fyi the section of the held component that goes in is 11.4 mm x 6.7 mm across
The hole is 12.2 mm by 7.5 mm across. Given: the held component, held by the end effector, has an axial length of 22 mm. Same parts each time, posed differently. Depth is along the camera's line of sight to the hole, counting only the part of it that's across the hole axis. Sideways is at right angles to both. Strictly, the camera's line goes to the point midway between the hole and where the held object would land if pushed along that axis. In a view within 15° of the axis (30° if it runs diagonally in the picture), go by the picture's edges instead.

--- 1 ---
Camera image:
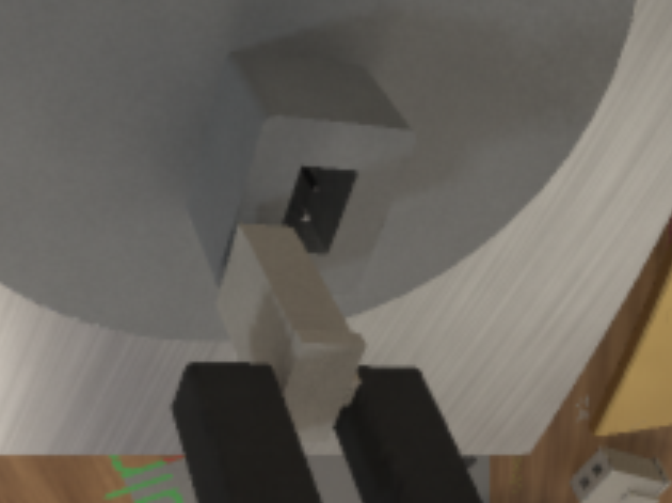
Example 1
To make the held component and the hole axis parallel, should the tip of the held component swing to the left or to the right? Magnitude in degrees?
right, 2°
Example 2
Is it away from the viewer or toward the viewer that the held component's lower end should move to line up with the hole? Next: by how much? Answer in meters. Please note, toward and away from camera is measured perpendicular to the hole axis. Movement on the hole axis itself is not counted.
toward, 0.001 m
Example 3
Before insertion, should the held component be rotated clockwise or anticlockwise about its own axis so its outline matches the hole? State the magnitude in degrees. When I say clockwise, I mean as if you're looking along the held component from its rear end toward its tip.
0°
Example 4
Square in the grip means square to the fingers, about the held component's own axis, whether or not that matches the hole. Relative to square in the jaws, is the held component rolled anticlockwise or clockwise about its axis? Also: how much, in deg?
0°
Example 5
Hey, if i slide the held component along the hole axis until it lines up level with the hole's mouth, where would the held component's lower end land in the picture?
[247, 252]
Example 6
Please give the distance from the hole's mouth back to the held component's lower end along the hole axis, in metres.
0.002 m

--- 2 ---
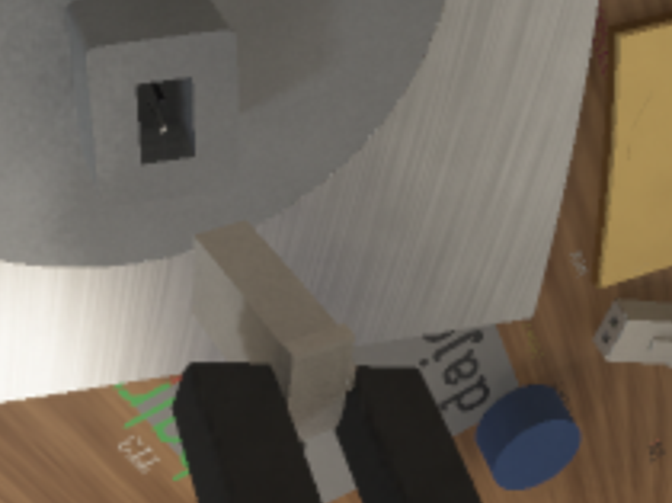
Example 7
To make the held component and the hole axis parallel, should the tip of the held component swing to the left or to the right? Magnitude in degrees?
right, 12°
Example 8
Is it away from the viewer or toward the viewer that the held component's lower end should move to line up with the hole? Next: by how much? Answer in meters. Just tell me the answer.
toward, 0.004 m
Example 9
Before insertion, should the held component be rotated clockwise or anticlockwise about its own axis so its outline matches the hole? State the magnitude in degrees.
anticlockwise, 1°
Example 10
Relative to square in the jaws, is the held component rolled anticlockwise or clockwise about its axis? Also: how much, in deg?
anticlockwise, 13°
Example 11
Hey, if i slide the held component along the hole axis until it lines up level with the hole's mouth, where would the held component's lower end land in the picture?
[167, 152]
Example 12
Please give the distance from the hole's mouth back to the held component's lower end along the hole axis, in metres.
0.025 m

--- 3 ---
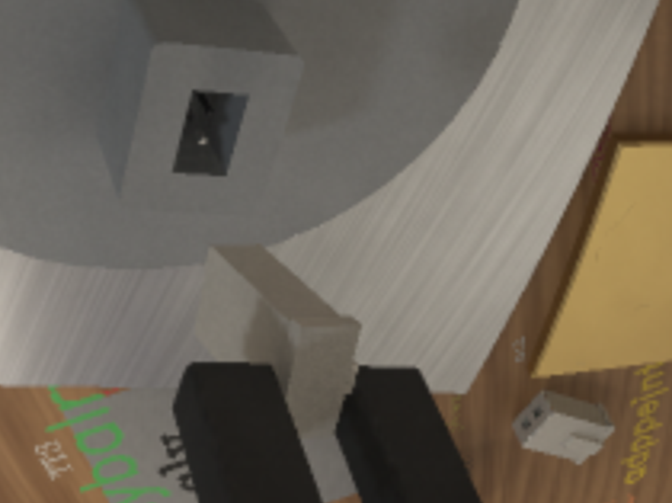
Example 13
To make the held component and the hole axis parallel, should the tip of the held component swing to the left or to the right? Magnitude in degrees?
right, 15°
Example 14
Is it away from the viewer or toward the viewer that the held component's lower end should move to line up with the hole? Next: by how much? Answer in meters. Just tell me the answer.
toward, 0.008 m
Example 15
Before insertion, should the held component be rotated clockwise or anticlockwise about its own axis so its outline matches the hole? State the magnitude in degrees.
0°
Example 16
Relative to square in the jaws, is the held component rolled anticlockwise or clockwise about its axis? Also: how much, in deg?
anticlockwise, 1°
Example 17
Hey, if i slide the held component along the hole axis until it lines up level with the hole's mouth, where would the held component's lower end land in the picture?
[190, 199]
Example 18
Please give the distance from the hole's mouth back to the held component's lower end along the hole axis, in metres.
0.017 m

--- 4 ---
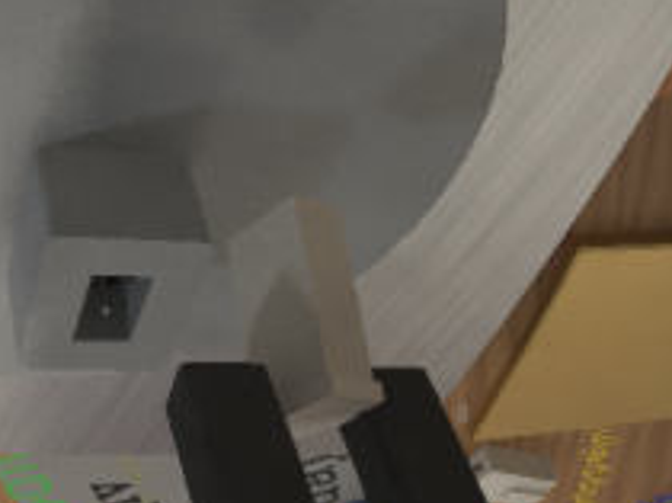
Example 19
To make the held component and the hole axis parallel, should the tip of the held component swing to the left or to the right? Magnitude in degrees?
left, 6°
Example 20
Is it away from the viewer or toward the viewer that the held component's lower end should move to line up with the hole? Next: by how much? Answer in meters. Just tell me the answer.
away, 0.009 m
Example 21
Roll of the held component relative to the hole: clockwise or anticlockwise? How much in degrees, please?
clockwise, 18°
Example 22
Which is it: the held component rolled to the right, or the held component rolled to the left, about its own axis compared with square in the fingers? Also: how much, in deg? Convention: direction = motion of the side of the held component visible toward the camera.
right, 18°
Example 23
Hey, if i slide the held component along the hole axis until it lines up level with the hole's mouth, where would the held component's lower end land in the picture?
[277, 210]
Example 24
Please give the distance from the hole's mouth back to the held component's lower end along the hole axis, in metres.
0.002 m

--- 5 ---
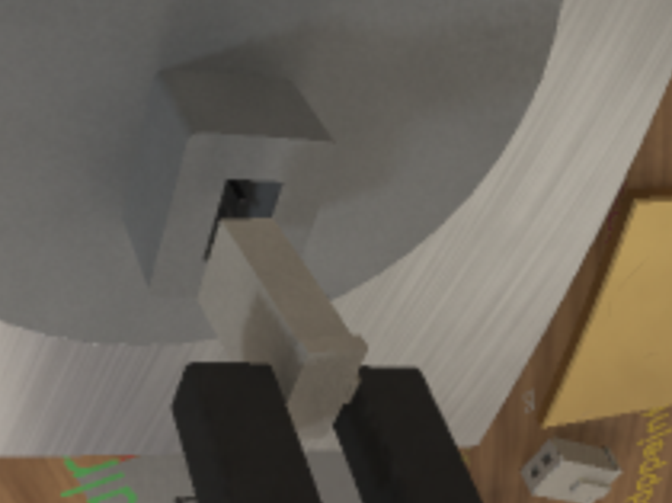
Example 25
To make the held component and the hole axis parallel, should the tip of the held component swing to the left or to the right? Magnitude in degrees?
right, 5°
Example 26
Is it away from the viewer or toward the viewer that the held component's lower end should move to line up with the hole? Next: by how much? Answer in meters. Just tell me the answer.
away, 0.003 m
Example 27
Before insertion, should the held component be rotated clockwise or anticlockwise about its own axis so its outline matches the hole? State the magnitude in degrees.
0°
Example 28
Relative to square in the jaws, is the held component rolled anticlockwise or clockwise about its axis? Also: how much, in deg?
0°
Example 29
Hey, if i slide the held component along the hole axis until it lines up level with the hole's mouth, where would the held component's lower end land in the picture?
[213, 216]
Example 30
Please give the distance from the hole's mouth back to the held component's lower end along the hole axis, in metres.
0.008 m

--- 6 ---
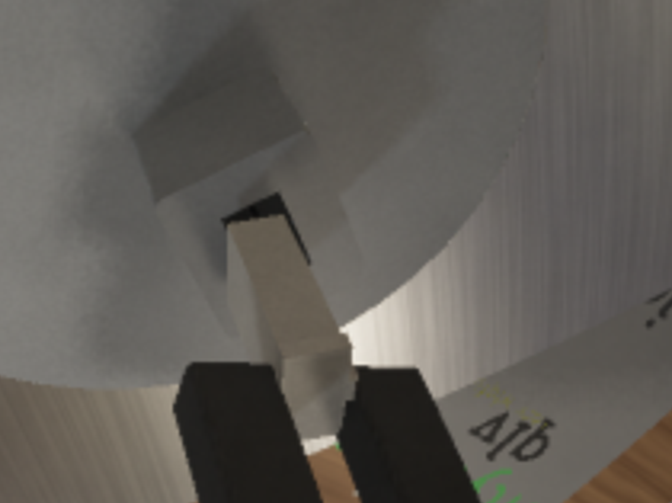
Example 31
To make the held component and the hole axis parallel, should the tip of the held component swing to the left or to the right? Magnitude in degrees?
right, 1°
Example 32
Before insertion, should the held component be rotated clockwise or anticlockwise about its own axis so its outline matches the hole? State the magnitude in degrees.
anticlockwise, 21°
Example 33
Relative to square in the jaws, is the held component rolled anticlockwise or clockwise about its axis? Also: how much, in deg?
anticlockwise, 15°
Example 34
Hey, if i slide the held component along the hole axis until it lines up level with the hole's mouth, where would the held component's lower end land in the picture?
[250, 248]
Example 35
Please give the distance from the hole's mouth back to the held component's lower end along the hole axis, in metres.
0.001 m

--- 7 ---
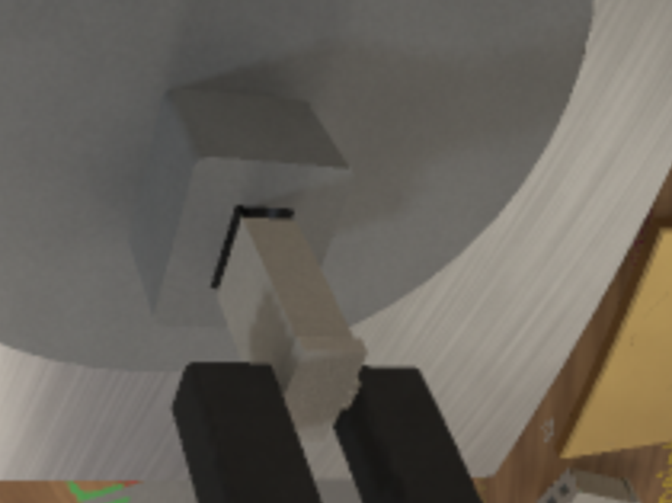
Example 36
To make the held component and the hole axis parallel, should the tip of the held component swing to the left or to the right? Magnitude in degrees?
0°
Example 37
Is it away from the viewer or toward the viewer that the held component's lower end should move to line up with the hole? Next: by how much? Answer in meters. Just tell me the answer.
0.000 m
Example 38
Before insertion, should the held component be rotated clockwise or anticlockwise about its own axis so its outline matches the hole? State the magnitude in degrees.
0°
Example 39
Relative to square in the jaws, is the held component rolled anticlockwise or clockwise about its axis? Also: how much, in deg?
0°
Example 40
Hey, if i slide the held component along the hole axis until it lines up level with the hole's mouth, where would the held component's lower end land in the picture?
[251, 249]
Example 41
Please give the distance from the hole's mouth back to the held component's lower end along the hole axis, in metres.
0.001 m

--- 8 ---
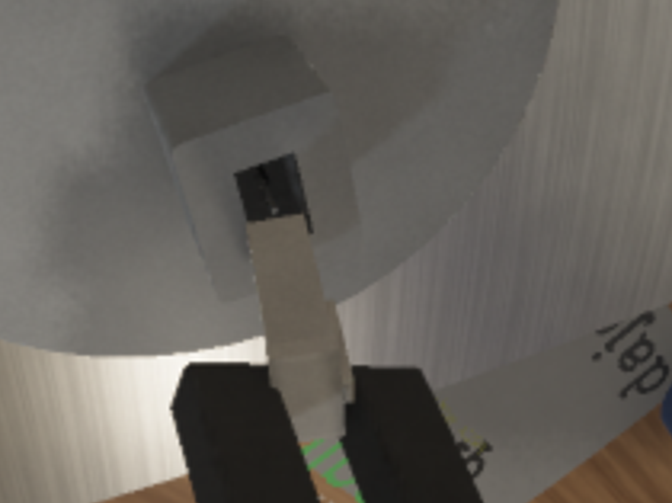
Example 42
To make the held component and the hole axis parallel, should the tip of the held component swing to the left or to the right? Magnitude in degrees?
left, 9°
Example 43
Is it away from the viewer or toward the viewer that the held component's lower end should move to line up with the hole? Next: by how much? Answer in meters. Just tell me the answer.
toward, 0.004 m
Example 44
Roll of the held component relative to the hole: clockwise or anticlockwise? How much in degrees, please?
clockwise, 4°
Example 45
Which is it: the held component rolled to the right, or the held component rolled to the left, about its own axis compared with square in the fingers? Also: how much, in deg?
left, 24°
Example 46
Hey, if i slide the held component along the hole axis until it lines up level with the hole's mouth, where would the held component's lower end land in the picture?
[270, 237]
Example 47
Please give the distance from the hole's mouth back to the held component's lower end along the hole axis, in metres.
0.004 m
